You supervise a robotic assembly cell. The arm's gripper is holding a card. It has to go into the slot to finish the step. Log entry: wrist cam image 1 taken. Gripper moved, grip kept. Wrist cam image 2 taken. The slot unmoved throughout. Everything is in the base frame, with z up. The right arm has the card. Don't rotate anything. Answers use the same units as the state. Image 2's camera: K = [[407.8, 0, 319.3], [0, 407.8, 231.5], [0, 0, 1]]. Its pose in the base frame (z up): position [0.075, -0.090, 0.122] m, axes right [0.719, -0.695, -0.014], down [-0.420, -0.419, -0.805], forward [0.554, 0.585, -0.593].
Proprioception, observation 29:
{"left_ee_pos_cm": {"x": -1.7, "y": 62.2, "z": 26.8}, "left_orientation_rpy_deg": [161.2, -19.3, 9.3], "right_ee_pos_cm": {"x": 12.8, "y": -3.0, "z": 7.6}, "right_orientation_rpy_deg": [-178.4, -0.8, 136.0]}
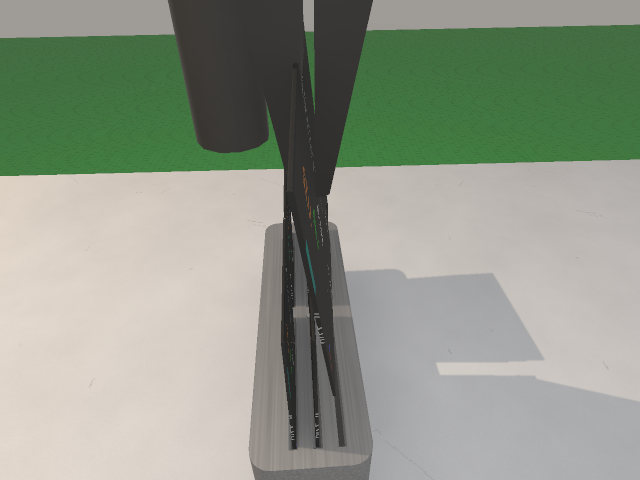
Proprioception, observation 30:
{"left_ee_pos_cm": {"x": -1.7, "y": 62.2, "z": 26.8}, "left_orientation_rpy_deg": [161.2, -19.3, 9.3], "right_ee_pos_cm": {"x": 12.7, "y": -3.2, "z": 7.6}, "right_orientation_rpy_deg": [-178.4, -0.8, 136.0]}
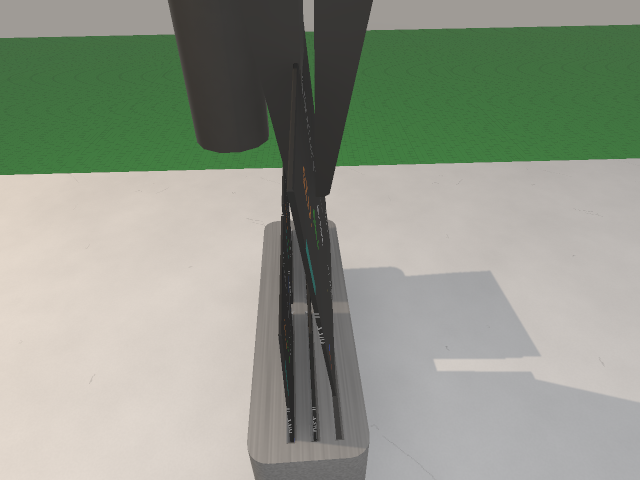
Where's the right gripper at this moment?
{"x": 12.7, "y": -3.2, "z": 7.6}
